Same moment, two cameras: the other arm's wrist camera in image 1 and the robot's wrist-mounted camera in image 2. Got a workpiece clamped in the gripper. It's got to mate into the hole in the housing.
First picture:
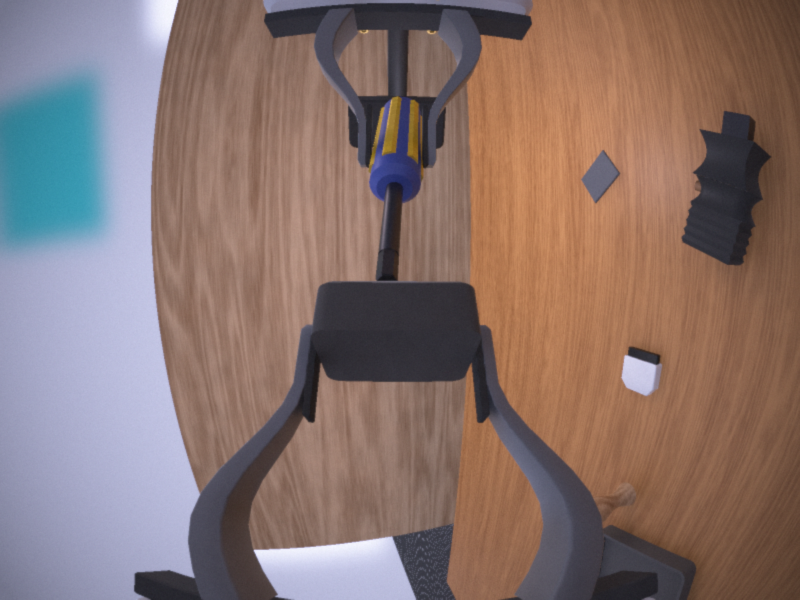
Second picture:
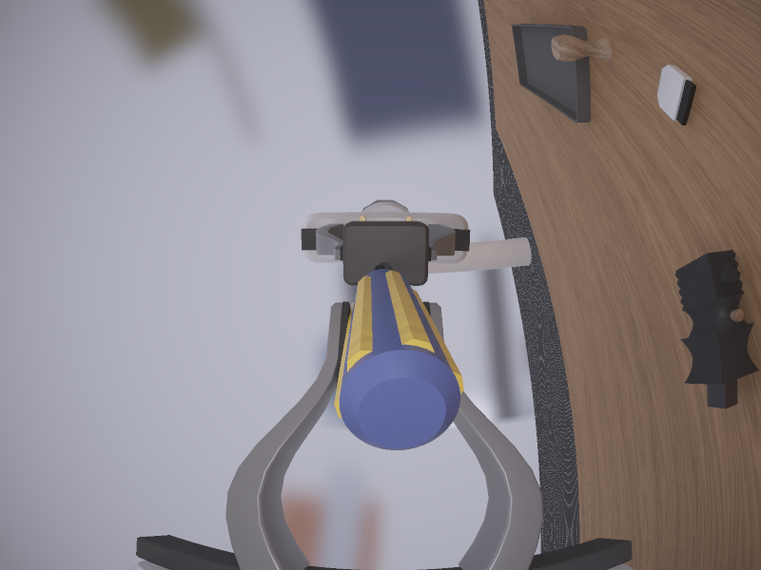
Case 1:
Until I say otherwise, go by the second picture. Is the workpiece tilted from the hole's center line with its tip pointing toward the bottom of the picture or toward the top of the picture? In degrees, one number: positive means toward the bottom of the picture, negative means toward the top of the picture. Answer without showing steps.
0.3

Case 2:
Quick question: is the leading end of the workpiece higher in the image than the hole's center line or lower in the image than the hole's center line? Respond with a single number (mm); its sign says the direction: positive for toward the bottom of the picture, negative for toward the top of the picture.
0

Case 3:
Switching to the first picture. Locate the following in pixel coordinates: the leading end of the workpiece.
x=386, y=281

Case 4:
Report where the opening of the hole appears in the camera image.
x=394, y=296

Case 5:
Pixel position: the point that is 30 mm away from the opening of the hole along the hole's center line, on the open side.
x=395, y=223

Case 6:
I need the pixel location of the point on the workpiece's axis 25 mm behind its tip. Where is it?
x=391, y=222

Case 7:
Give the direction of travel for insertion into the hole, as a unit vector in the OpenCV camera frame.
[0.00, 0.82, -0.58]

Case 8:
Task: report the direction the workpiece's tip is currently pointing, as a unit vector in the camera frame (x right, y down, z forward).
[-0.04, 0.81, -0.58]

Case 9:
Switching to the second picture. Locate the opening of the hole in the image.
x=384, y=268

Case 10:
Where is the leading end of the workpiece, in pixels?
x=379, y=271

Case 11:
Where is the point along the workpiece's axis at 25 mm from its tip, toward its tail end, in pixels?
x=381, y=282

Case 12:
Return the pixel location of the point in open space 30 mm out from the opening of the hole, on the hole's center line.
x=384, y=283

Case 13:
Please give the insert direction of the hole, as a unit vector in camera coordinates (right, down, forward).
[0.01, -0.23, 0.97]

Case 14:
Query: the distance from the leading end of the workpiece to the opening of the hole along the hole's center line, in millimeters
5

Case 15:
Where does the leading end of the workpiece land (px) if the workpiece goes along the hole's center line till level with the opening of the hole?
x=379, y=268

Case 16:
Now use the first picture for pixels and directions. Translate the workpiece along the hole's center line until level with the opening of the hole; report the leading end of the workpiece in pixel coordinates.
x=386, y=296

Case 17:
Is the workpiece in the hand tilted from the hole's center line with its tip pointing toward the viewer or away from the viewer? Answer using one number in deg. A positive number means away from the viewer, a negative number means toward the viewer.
-0.3
